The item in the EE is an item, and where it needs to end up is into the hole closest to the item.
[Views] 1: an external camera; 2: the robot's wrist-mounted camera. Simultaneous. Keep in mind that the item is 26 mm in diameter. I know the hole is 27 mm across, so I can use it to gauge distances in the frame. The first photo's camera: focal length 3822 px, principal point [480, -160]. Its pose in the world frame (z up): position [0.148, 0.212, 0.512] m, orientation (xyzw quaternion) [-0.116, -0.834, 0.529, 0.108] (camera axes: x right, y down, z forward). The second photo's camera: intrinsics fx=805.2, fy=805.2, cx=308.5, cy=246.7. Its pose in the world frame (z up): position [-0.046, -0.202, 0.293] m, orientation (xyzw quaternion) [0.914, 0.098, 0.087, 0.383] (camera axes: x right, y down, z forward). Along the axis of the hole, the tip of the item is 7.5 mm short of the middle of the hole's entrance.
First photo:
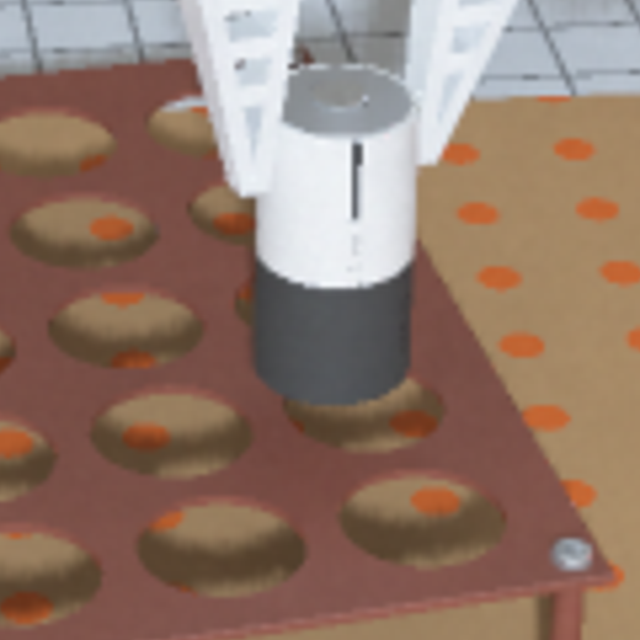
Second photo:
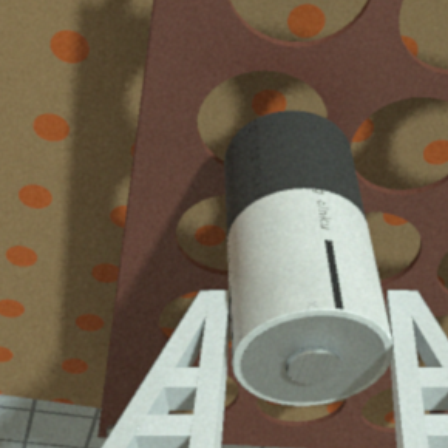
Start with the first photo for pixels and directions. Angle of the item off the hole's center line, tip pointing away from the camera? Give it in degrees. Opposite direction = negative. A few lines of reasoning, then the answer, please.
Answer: If it were straight, the item would be seen about 57° from end-on
It's seen about 57° from end-on
Its tail end leans 57 - 57 = 0°
=> 0
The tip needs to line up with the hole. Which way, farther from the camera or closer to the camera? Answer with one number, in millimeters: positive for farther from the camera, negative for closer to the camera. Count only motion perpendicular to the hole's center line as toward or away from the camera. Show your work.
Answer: The first photo: tip at [331, 364], hole at [364, 405]
The second photo: tip at [288, 161], hole at [263, 126]
Let g be the gap along the axis, d the offset away from the first photo's camera, and s the offset to the right in the first photo
s ≈ -5.8 mm
In the first photo it looks 6.5 mm out along the axis: 0.84 g + 0.55 d = 6.5
In the second photo it looks 4.6 mm across the axis (right is positive): -0.55 d - 0.84 s = 4.6
Solving: g = 7.4 mm, d = 0.5 mm
=> -0.5
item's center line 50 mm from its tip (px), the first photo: [339, 100]
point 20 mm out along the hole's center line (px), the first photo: [369, 302]
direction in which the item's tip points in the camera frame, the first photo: [-0.04, 0.90, 0.42]
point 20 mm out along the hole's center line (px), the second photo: [267, 191]
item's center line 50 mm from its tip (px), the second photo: [313, 362]
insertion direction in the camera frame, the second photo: [-0.08, -0.72, 0.69]
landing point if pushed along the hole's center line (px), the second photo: [285, 138]
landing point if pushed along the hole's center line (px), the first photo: [329, 402]
